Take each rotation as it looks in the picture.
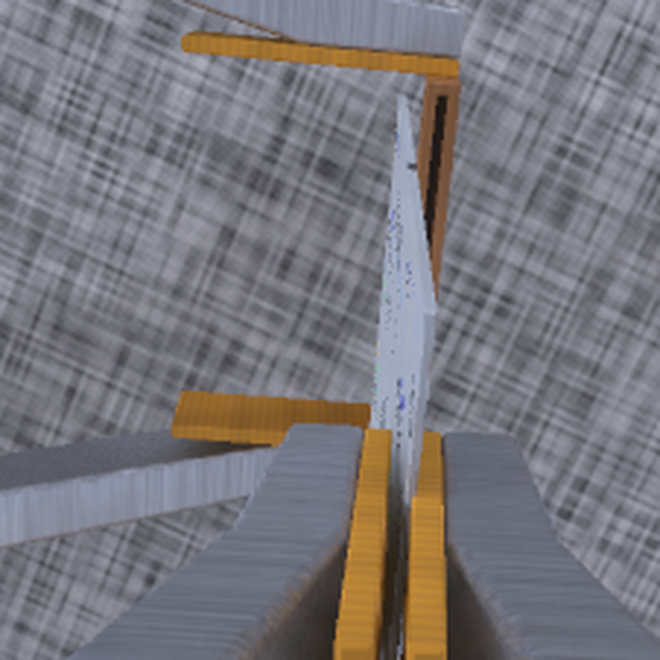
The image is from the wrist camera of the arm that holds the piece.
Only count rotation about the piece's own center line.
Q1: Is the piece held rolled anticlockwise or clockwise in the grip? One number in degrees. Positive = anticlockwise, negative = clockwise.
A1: -2
